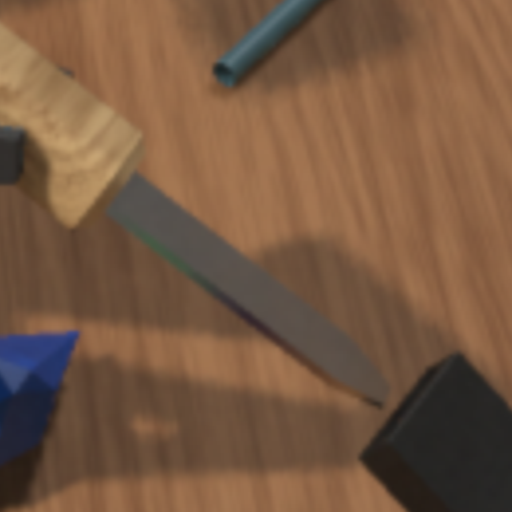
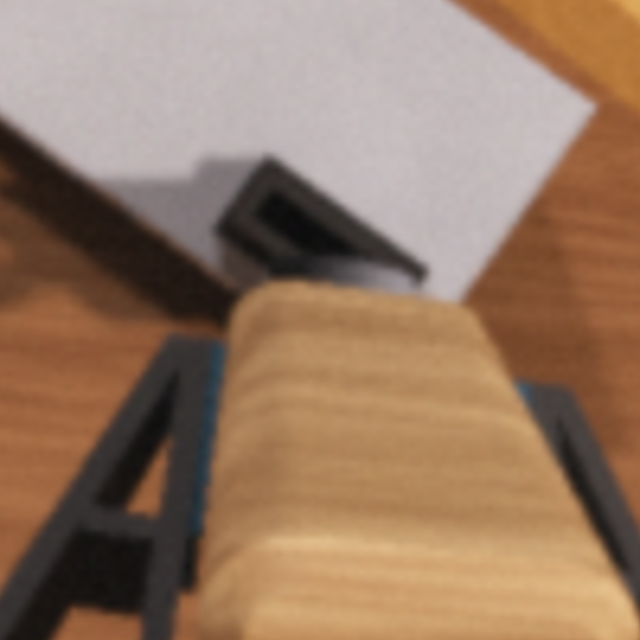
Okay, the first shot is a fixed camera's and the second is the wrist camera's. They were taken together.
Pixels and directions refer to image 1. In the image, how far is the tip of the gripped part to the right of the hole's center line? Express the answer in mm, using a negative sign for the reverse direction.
-1.6
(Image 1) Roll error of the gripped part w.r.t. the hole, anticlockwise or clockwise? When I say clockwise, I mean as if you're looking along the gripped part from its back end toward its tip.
Anticlockwise
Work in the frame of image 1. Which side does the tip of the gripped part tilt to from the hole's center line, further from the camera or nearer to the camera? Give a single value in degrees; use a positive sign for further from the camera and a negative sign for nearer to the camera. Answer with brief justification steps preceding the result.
If it were straight, the gripped part would be seen about 79° from end-on
It's seen about 81° from end-on
Its back end leans 81 - 79 = 2° further from the camera, so its tip points nearer to the camera
So: -2
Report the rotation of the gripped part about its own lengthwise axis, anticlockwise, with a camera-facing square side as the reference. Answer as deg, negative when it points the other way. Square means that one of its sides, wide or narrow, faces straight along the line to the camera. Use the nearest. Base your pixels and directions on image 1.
-25
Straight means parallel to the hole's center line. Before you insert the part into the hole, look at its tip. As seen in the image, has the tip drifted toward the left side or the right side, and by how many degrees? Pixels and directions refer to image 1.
The right side, 10 degrees
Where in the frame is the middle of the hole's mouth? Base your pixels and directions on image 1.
[407, 402]
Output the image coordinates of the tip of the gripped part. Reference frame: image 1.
[386, 397]
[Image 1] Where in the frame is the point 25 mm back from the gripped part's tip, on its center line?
[242, 285]
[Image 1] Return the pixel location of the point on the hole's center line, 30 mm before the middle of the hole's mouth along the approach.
[260, 242]
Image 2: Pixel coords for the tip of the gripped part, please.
[335, 261]
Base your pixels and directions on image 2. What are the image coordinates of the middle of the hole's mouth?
[325, 247]
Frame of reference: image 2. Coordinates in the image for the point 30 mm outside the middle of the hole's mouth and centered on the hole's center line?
[331, 243]
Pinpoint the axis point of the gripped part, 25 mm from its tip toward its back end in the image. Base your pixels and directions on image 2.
[344, 308]
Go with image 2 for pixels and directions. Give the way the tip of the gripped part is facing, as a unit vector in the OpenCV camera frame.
[-0.10, -0.07, 0.99]
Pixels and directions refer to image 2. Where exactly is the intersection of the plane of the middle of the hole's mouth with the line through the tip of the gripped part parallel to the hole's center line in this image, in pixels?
[334, 261]
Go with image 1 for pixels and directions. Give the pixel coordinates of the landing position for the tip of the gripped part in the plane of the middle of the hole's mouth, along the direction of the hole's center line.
[399, 411]
